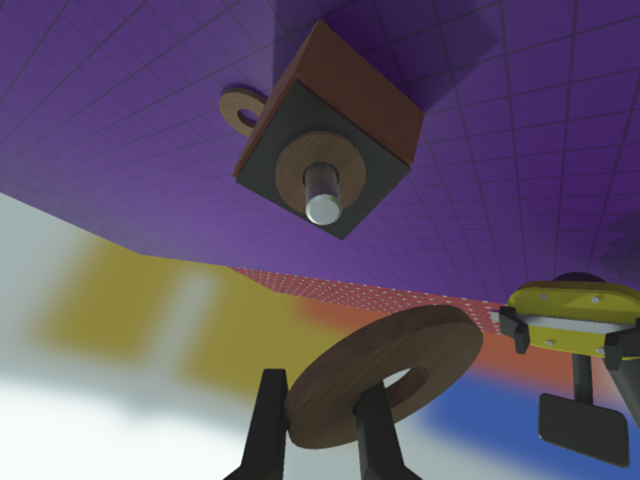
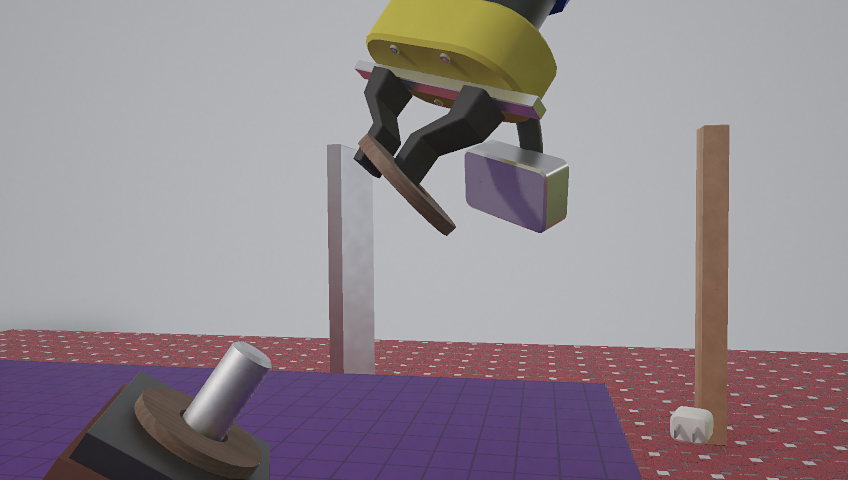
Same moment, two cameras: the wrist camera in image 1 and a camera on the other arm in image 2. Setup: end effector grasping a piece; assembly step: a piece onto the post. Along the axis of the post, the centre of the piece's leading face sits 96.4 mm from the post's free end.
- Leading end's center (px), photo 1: (381, 373)
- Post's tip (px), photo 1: (324, 212)
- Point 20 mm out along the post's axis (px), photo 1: (326, 234)
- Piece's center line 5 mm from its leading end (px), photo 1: (390, 390)
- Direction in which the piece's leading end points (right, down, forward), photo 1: [-0.35, -0.60, 0.72]
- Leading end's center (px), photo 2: (403, 189)
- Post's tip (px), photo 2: (255, 351)
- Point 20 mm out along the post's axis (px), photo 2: (281, 313)
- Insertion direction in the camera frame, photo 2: [-0.55, 0.83, -0.11]
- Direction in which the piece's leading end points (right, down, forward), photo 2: [-0.73, 0.68, 0.11]
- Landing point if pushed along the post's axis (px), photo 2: (281, 368)
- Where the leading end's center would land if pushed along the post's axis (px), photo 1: (343, 197)
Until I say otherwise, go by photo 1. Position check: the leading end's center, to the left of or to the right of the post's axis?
Right
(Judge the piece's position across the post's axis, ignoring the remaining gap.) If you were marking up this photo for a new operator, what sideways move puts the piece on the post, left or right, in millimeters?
Left, 11.7 mm
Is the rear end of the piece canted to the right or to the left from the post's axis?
Right
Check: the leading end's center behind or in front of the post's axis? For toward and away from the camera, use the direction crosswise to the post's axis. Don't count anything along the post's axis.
In front
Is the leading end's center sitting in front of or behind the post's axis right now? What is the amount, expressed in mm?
7.5 mm in front
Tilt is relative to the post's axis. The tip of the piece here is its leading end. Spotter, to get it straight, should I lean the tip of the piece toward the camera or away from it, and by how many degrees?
Away from the camera, 3°
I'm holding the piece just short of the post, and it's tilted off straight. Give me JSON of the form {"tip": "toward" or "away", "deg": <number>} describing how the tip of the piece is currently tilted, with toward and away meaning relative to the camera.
{"tip": "toward", "deg": 3}
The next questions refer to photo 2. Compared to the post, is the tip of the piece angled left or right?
Left.
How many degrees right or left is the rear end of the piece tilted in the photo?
12° right.
